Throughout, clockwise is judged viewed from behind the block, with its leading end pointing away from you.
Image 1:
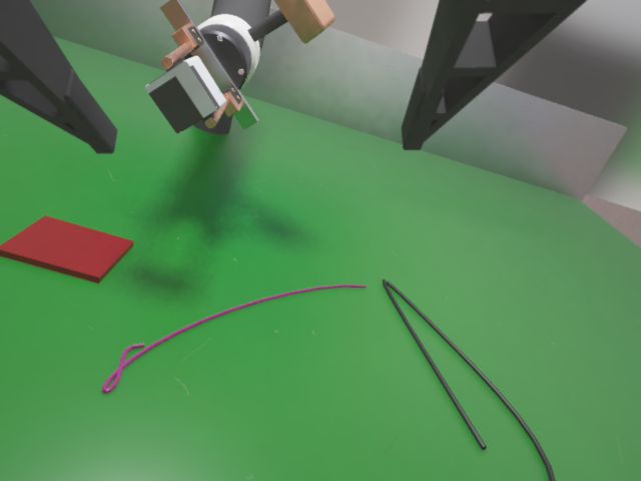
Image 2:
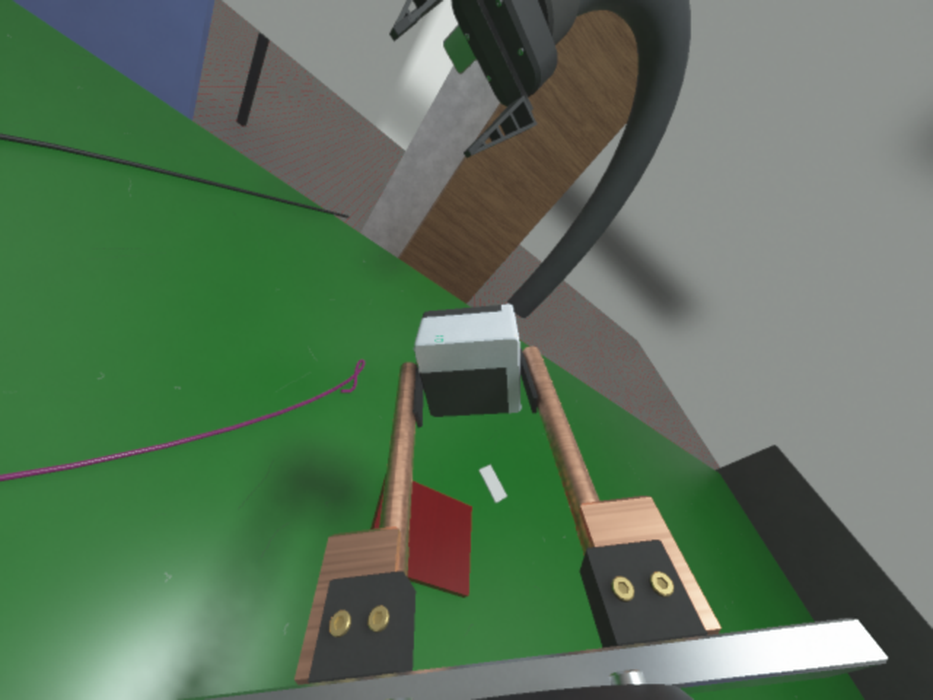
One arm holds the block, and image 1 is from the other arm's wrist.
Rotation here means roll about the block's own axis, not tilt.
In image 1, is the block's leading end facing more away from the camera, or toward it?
toward
